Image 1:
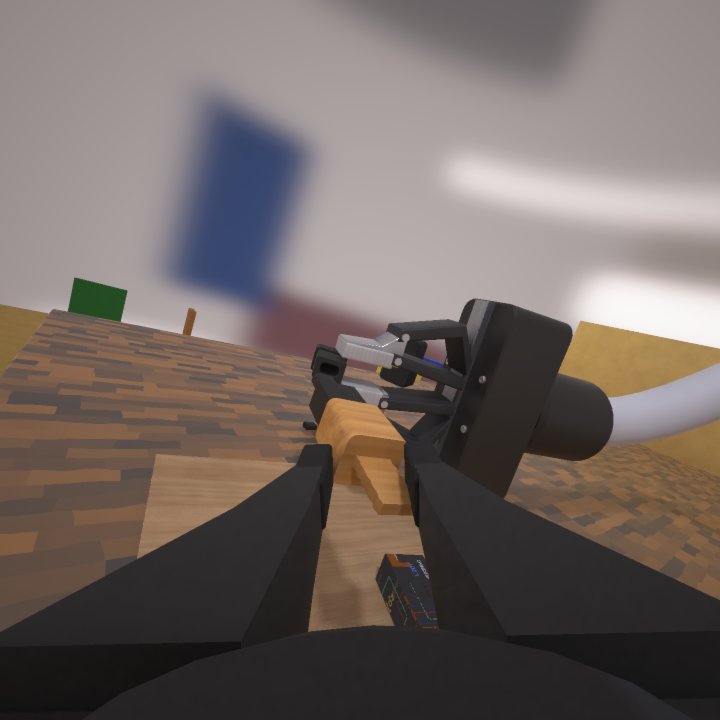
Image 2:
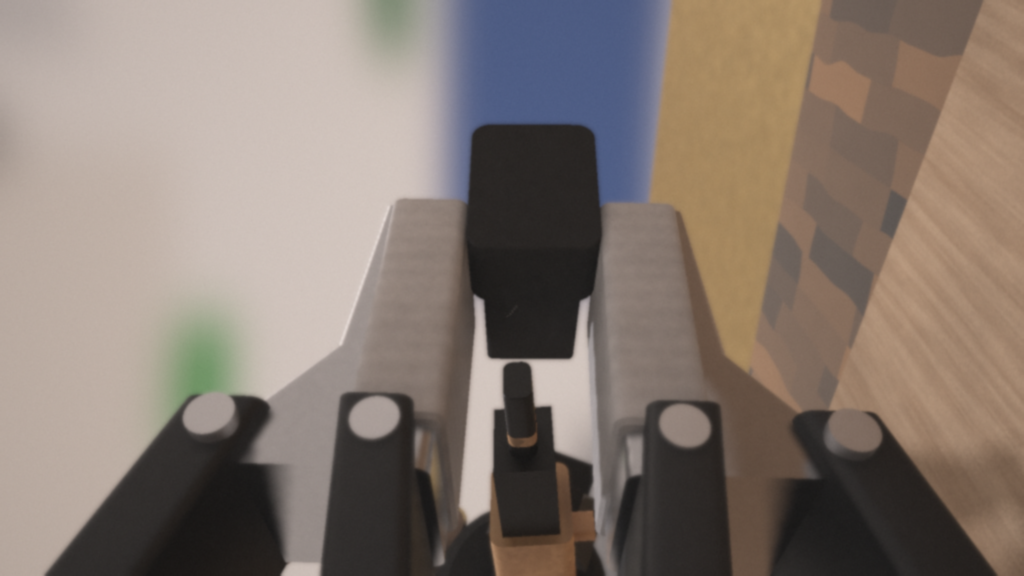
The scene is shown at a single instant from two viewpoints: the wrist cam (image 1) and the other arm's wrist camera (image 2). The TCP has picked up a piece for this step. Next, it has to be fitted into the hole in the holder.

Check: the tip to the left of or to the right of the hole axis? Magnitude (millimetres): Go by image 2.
2 mm left

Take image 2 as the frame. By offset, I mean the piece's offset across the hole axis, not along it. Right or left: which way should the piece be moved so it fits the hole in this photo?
right

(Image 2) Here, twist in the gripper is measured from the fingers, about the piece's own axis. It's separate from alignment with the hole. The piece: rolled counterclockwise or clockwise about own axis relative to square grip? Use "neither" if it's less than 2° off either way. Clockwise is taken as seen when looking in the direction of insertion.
Clockwise

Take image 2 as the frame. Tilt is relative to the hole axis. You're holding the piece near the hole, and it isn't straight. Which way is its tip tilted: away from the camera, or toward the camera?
away

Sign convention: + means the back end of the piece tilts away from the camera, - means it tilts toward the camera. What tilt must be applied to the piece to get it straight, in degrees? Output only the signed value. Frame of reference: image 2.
+17

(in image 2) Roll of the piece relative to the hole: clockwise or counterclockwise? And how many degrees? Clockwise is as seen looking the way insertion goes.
2° clockwise

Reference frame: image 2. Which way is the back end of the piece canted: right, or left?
It's canted right.

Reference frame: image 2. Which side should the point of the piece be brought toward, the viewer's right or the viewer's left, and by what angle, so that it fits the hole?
The viewer's right, 5°

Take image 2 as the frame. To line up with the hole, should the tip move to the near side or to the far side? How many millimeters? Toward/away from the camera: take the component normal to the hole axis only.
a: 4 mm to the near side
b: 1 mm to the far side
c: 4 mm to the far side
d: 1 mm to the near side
a

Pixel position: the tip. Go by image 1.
(322, 379)

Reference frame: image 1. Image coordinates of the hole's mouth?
(329, 370)

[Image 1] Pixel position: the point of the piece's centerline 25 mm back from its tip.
(337, 404)

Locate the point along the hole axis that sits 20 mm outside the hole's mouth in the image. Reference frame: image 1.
(329, 379)

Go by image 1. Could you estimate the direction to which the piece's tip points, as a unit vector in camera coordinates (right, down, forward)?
[-0.35, -0.37, 0.86]

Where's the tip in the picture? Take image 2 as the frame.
(516, 379)

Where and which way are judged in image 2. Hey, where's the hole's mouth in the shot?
(530, 311)

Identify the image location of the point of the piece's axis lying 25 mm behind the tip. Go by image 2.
(526, 462)

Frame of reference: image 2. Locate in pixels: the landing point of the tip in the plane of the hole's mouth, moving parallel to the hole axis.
(516, 288)

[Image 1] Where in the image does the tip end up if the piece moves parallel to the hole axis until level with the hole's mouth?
(323, 364)
